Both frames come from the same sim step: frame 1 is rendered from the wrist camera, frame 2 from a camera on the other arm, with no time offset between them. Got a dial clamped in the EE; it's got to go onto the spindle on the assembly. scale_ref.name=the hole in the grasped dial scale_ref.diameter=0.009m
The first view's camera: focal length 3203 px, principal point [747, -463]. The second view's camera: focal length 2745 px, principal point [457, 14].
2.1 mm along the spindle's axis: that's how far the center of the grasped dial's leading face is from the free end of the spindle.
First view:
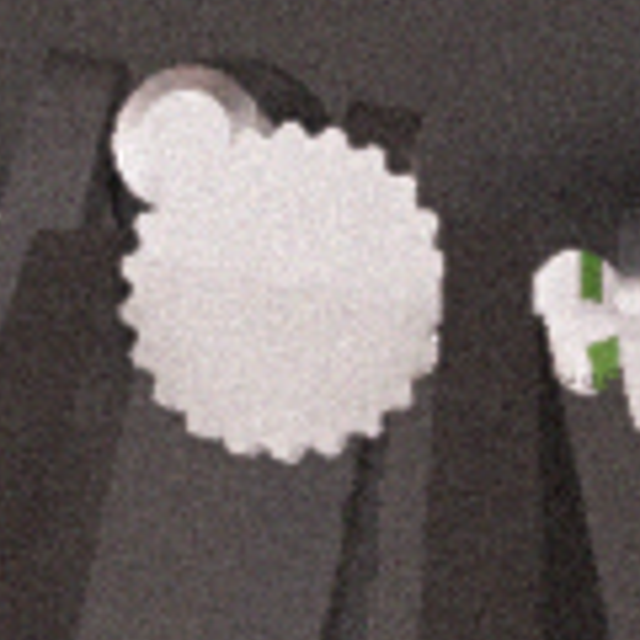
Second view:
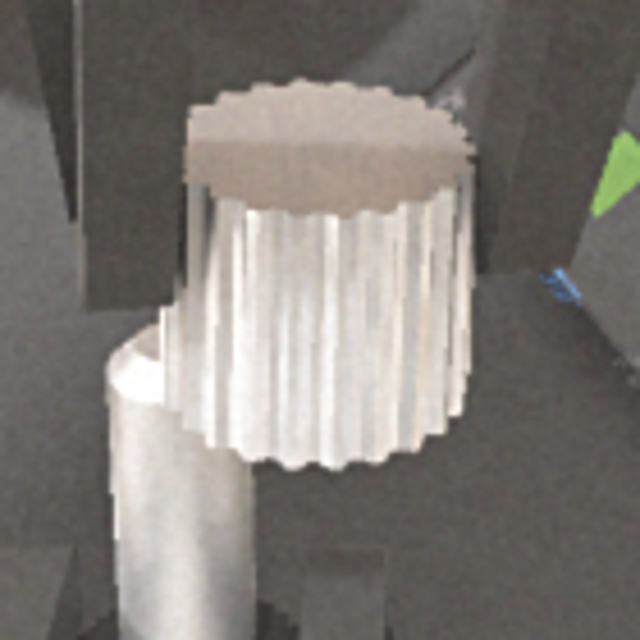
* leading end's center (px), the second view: [314, 386]
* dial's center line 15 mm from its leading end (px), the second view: [321, 154]
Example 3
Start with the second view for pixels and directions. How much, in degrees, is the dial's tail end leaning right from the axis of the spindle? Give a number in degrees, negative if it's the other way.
2
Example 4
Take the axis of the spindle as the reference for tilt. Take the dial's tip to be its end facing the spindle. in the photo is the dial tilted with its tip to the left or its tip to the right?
left
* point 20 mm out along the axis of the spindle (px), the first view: [143, 98]
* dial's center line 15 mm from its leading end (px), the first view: [286, 288]
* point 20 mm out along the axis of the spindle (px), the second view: [165, 44]
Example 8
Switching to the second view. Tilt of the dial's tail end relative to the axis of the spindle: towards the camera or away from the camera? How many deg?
0°
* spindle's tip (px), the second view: [177, 342]
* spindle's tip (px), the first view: [185, 136]
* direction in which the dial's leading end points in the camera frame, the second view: [-0.05, 0.92, 0.39]
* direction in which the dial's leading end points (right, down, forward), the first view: [-0.10, 0.28, 0.95]
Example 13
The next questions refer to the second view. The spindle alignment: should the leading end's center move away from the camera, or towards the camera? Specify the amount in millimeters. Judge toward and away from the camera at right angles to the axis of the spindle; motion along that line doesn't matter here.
away, 9.2 mm
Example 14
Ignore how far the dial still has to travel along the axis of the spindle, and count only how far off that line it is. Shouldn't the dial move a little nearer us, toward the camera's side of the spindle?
No
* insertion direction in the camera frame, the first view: [-0.06, 0.28, 0.96]
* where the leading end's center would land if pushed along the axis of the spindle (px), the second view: [315, 417]
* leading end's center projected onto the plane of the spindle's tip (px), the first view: [299, 305]
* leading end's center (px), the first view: [296, 303]
